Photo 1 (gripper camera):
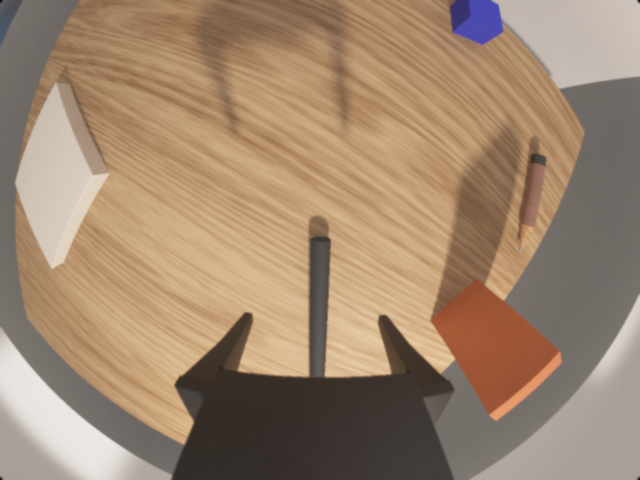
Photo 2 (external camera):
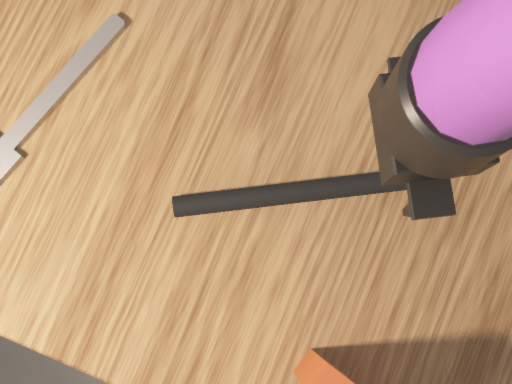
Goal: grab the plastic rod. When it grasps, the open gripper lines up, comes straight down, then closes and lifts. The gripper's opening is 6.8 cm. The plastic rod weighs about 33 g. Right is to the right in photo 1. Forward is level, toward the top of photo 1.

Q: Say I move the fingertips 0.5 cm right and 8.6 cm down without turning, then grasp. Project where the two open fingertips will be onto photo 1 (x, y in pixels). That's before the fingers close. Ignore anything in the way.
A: (282, 260) and (362, 261)

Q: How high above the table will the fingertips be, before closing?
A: 0.2 cm

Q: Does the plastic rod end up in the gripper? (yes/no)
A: yes
